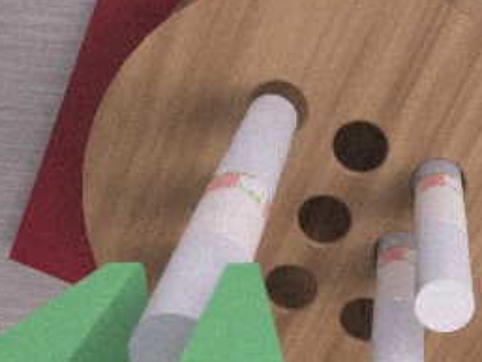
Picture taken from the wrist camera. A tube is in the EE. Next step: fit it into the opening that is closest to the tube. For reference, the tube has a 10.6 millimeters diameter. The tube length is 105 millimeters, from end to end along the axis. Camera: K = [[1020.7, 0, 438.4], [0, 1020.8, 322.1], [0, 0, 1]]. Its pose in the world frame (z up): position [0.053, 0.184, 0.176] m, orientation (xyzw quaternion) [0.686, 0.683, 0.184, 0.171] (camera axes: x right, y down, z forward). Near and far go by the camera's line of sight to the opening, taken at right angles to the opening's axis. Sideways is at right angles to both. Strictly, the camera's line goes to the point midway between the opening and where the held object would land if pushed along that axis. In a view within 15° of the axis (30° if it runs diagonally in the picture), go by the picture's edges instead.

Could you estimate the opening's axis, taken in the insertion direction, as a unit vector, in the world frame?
[0.00, 0.00, -1.00]
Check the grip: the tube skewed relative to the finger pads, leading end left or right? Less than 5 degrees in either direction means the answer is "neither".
neither
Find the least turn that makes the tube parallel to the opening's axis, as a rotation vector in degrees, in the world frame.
[1, 3, 0]
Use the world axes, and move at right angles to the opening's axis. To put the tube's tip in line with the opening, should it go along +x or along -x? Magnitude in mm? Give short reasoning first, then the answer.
Move right ≈ 0.3 mm, along [0.42, 0.91, 0.00]
Move to the far side ≈ 0.9 mm, along [0.91, -0.42, 0.00]
x: 0.3 × 0.42 + 0.9 × 0.91 = 0.9 mm
Final answer: +x, 0.9 mm
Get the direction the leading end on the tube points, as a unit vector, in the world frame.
[0.05, -0.02, -1.00]
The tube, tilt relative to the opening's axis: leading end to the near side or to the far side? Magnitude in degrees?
Far side, 3 degrees
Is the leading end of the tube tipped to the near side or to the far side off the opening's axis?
Far side
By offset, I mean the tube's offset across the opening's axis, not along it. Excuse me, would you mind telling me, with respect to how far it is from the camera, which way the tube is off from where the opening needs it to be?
Too near the camera
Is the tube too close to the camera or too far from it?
Too close
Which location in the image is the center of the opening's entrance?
(277, 109)
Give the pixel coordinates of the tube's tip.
(272, 118)
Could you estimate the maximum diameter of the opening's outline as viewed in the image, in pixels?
58 px
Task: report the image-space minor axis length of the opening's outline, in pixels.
53 px
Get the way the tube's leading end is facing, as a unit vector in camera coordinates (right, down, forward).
[-0.04, -0.44, 0.90]
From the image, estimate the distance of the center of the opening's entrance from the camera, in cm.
23.0 cm
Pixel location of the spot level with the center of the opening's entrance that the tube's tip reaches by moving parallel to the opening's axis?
(277, 105)
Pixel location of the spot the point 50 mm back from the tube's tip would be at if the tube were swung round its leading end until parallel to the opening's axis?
(235, 211)
